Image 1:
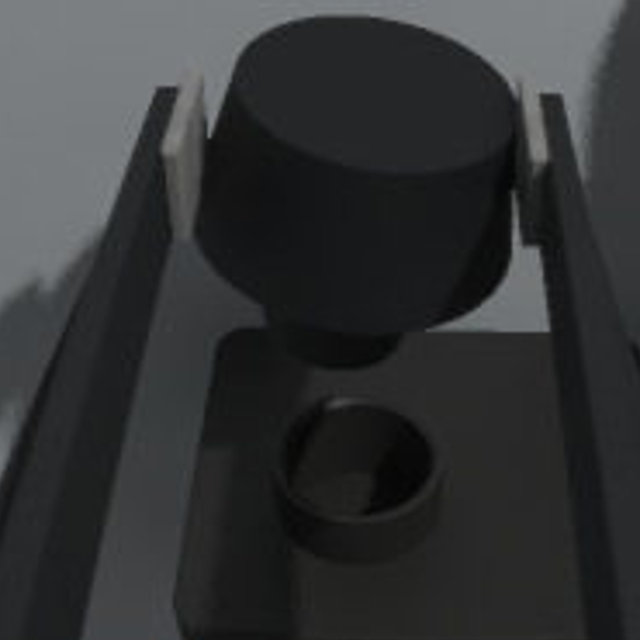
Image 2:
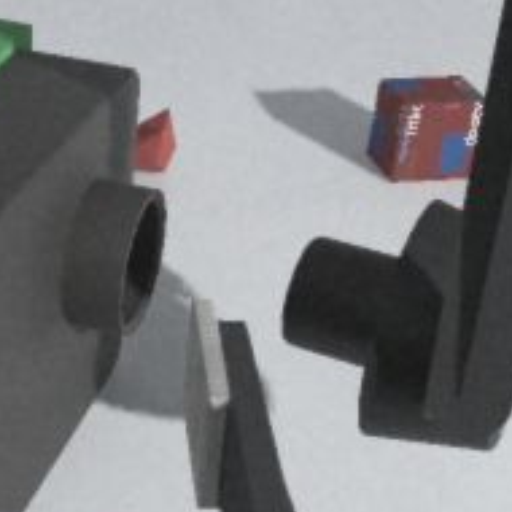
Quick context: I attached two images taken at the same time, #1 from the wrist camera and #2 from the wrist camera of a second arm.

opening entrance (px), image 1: (357, 454)
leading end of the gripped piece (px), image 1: (334, 321)
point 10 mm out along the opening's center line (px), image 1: (356, 415)
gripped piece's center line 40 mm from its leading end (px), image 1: (373, 105)
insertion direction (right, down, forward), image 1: [-0.02, 0.83, 0.56]
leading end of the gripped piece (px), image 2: (302, 289)
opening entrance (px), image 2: (143, 263)
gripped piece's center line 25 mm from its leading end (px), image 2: (426, 325)
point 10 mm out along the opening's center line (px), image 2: (191, 274)
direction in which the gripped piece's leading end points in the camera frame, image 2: [-0.87, -0.30, 0.39]
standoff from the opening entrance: 31.5 mm
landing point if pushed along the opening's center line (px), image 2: (148, 257)
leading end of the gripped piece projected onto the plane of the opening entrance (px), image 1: (338, 453)
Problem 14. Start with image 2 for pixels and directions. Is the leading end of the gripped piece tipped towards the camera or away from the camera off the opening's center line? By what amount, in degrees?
away, 7.6 degrees
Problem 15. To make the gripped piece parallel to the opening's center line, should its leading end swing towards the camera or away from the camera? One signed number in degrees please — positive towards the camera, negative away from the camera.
7.6
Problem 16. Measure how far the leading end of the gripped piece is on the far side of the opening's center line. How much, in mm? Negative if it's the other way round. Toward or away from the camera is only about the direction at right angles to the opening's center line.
2.9
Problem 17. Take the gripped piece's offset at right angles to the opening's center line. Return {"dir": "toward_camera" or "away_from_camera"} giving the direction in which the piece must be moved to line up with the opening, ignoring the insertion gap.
{"dir": "toward_camera"}
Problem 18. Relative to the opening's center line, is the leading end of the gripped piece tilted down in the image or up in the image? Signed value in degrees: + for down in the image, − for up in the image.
-4.1
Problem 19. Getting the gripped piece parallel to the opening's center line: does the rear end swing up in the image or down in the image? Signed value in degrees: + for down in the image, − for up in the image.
-4.1
